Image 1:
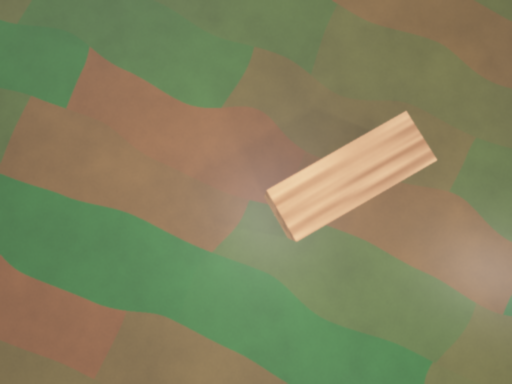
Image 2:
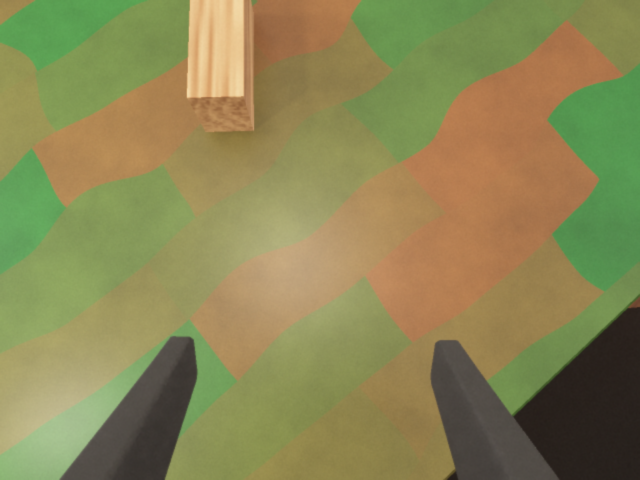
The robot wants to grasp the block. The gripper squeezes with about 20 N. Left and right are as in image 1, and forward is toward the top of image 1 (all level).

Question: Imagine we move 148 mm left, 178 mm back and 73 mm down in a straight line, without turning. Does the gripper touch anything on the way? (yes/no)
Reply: no
